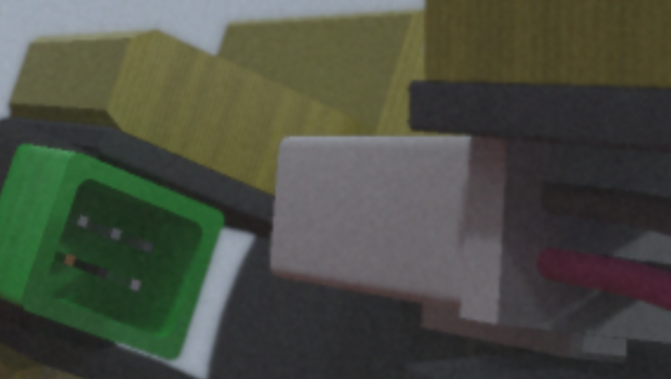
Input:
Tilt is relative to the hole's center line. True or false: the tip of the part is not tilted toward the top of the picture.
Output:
True
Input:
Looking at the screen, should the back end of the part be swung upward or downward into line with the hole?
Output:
downward
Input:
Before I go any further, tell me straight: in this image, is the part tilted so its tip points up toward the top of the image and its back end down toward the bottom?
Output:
No
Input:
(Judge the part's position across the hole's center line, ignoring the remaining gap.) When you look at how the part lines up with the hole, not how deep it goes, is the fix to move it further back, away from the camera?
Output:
No
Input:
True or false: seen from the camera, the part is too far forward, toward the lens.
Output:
False
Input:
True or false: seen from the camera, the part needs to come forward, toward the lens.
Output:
True
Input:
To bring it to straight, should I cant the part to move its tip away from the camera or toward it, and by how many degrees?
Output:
Tip toward the camera, 4°
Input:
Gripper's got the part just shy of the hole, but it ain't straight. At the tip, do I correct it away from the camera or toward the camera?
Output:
Toward
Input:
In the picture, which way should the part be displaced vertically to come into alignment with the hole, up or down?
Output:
Down
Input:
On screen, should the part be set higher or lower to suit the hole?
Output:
lower
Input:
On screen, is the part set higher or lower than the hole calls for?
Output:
higher
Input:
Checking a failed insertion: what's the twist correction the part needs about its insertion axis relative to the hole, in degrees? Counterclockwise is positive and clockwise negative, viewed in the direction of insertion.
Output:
-13°
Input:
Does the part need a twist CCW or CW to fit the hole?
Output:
It needs a 13° twist CW.
